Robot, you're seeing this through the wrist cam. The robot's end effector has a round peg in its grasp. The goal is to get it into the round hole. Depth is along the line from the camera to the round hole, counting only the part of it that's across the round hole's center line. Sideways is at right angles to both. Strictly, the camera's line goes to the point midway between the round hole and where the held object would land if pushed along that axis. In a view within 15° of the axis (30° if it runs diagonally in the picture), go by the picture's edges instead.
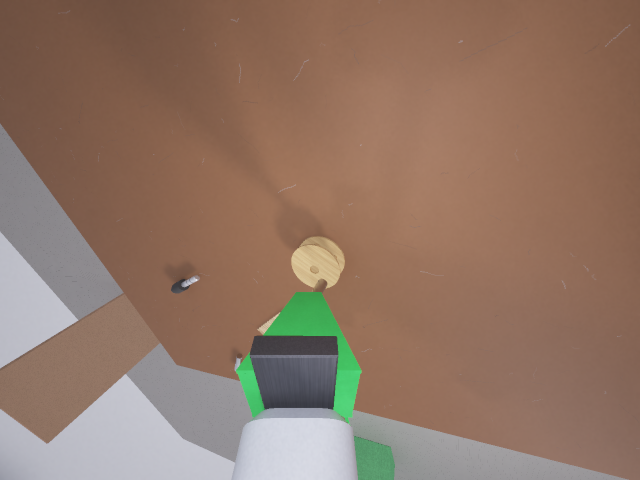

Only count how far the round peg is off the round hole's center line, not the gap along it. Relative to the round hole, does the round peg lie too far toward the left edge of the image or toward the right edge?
It lies too far toward the right edge.
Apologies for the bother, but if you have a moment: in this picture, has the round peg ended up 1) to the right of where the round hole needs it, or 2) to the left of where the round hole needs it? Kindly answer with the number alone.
1
